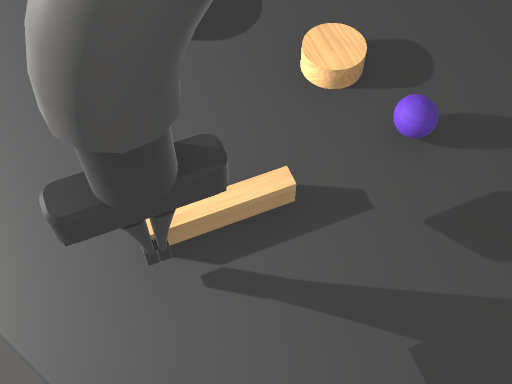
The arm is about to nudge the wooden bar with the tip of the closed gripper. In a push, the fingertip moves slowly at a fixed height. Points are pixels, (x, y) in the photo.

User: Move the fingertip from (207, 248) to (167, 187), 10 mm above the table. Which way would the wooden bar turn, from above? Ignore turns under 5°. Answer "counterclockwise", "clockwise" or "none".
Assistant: clockwise
